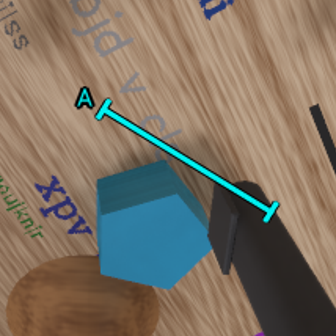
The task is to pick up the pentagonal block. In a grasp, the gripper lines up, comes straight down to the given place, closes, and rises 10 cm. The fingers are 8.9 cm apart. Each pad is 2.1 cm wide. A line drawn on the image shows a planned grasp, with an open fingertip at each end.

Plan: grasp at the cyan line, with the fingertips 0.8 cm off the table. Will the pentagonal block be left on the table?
Yes
